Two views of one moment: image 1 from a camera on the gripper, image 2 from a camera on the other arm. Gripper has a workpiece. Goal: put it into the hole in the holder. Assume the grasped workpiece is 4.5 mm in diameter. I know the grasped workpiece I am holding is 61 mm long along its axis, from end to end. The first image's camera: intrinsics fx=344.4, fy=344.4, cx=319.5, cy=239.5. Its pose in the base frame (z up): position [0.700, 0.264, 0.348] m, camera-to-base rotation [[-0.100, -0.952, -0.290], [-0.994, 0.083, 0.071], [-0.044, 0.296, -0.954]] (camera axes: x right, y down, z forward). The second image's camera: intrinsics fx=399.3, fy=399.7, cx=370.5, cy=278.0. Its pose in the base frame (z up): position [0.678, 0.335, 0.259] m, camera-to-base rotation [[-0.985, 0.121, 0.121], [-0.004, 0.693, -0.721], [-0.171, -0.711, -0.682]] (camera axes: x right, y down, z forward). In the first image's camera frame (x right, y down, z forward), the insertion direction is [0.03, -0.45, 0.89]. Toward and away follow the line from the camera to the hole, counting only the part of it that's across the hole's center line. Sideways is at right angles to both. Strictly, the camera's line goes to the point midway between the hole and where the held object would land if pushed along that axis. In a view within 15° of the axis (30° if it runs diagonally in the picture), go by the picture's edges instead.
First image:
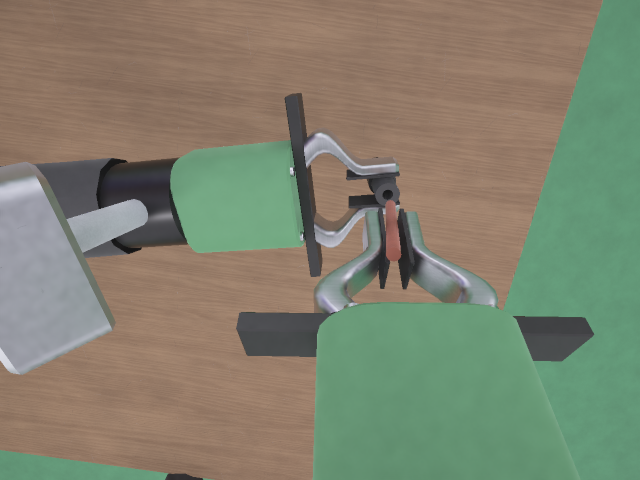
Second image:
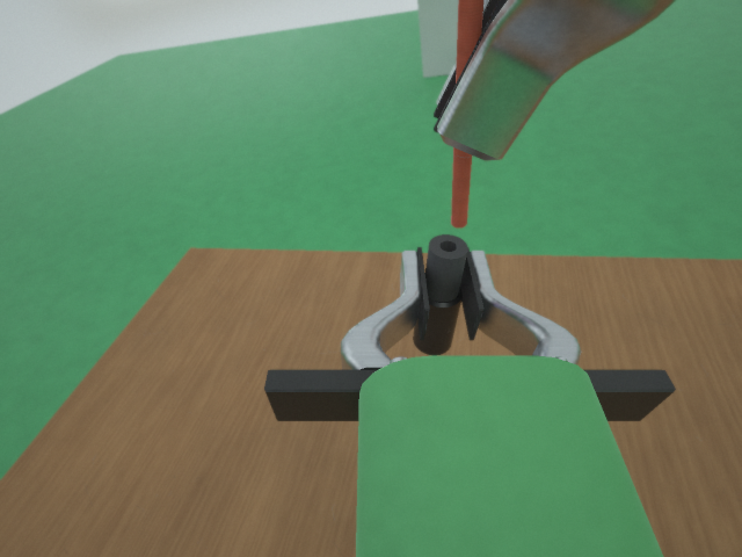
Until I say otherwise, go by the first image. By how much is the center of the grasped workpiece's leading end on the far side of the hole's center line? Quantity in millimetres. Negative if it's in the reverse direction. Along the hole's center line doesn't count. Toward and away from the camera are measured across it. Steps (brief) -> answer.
The first image: tip at (390, 204), hole at (387, 194)
The second image: tip at (459, 222), hole at (448, 246)
Let g be the gap along the axis, d the offset away from the first image's camera, and s the offset to the right in the first image
s ≈ -0.7 mm
In the first image it looks 4.9 mm out along the axis: 0.37 g + 0.93 d + 0.01 s = 4.9
In the second image it looks 7.2 mm out along the axis: 0.78 g + 0.35 d + 0.51 s = 7.2
Solving: g = 8.9 mm, d = 1.7 mm
Final answer: 1.7
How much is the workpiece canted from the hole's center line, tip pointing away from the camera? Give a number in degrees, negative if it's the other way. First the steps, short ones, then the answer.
Tip at (390, 204)
50 mm back along its center line: (392, 241)
If it were straight, that would be at (413, 258)
The difference has a component of 21.9 px closer to the camera
At about 2.56 px/mm, that's 21.9 / 2.56 = 8.6 mm
Its rear end leans asin(8.6 / 50) = 10° that way, so its tip points farther from the camera
Final answer: 10
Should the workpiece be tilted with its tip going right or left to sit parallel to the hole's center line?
left
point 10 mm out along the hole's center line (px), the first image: (390, 202)
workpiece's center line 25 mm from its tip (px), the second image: (463, 146)
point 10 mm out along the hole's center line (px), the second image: (453, 219)
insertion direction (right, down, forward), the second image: [0.00, 0.72, 0.69]
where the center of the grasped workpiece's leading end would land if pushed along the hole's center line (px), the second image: (454, 246)
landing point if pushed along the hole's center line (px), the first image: (387, 198)
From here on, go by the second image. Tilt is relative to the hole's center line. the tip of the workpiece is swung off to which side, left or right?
right
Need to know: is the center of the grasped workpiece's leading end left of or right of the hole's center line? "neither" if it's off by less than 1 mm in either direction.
right
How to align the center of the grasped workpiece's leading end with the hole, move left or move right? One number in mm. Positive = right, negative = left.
-1.8
